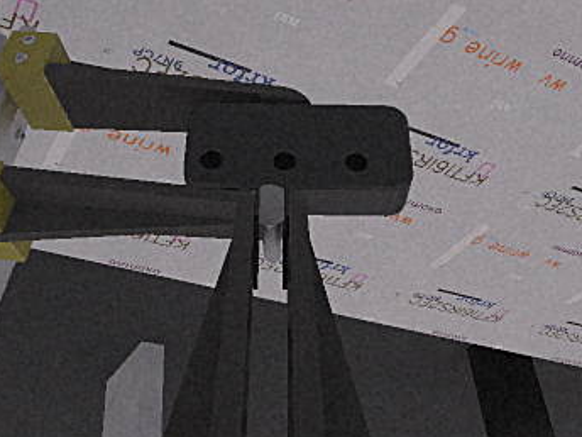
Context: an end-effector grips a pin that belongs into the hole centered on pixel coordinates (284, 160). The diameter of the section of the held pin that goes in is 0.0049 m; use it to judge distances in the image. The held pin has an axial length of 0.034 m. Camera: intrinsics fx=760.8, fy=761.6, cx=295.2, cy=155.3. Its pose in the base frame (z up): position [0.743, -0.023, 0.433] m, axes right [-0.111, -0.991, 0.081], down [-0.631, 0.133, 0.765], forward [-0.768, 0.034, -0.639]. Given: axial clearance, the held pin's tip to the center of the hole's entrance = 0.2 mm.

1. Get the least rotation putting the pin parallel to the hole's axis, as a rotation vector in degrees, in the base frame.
[0, 2, -2]
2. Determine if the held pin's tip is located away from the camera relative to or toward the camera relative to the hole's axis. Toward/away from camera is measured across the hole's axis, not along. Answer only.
toward
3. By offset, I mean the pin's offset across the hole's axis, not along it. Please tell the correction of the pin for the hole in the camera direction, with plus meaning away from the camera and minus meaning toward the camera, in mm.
+34.6 mm
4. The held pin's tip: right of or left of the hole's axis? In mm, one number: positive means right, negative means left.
-2.4
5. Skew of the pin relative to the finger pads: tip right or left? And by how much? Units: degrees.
right, 2 degrees
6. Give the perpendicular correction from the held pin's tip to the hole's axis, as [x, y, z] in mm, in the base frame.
[2.5, -5.7, -34.1]
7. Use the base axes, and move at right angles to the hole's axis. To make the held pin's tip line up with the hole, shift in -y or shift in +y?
-y
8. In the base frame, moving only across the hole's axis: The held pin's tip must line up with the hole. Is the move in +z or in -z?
-z
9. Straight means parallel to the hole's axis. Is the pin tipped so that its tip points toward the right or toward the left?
Its tip points toward the right.
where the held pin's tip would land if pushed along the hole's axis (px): [273, 265]
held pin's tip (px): [273, 264]
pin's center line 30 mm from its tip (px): [270, 212]
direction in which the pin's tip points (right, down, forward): [0.00, 0.53, 0.85]
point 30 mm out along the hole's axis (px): [286, 96]
